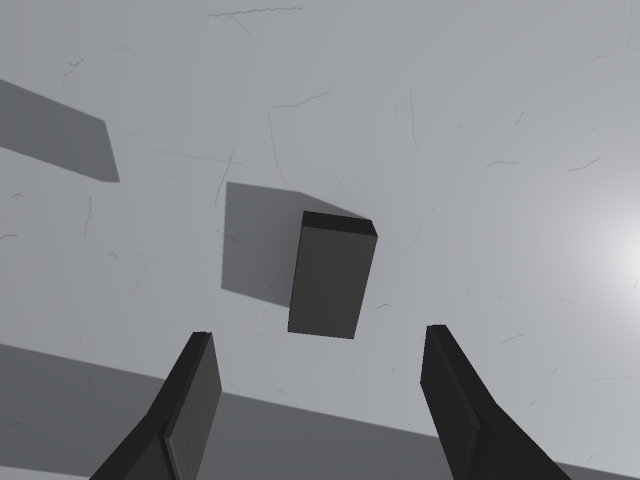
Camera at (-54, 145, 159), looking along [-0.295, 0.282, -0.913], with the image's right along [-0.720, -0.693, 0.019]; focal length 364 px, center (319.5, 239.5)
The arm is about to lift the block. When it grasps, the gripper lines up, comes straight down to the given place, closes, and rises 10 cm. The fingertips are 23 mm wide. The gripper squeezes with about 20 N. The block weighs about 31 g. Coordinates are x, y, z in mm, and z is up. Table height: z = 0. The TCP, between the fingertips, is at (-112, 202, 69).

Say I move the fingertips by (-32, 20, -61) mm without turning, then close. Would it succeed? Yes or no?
Yes
